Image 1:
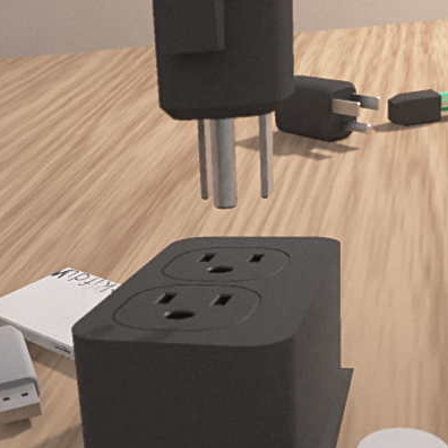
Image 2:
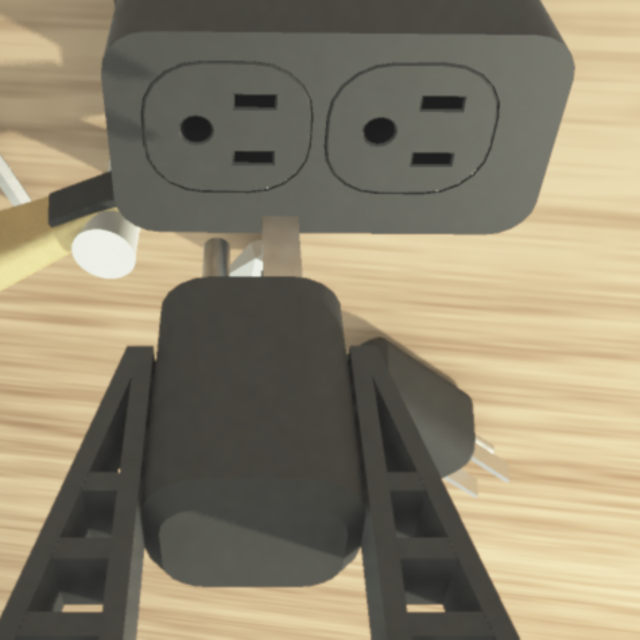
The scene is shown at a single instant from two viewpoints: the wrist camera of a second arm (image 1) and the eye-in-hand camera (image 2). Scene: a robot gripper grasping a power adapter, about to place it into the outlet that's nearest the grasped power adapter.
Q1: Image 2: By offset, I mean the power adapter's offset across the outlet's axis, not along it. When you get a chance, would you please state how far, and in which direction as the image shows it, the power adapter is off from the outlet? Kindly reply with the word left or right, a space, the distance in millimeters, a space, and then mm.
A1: right 4.3 mm
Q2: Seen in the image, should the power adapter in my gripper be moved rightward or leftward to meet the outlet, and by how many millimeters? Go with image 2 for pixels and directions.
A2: Leftward, 4.3 mm
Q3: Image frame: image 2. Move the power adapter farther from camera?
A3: No
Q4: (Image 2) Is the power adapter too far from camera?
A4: Yes
